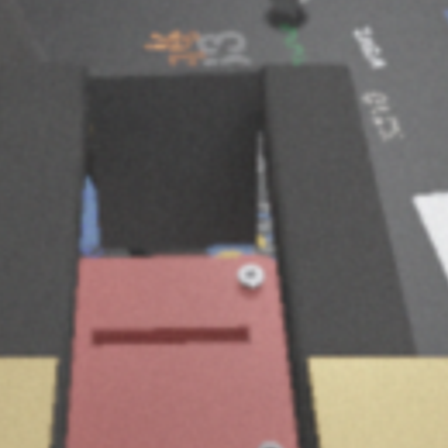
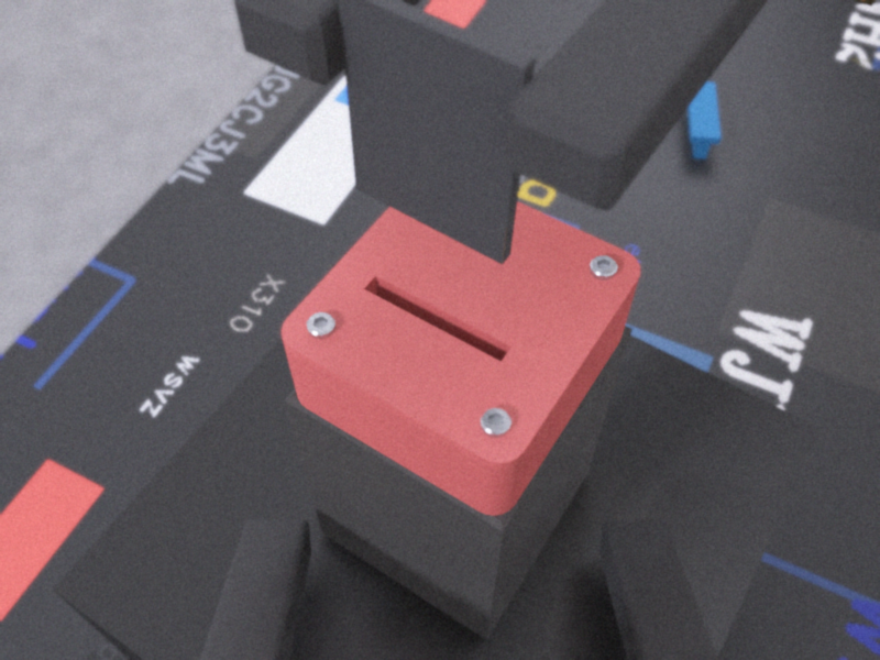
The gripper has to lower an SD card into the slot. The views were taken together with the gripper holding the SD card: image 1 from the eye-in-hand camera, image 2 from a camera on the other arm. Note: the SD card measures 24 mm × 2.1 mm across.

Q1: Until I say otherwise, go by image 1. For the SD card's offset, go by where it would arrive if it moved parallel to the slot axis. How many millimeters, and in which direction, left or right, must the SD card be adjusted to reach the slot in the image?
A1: 1 mm, left
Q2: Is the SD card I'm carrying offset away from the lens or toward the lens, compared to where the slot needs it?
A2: It's offset toward the lens.
